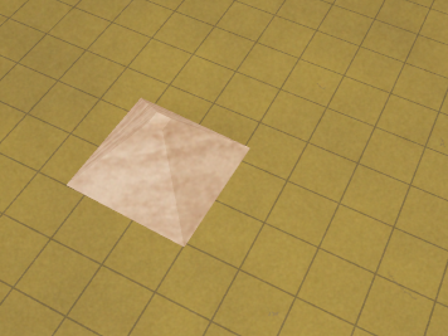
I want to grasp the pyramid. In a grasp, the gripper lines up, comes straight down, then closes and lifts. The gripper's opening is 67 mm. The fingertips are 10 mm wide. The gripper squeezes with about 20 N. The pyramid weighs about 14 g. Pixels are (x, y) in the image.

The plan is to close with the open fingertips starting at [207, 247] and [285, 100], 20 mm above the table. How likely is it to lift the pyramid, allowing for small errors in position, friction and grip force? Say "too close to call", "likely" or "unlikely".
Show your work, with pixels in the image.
Way in: clear.
Between the pads: nothing. They close 20 mm to the side of it.
Answer: unlikely
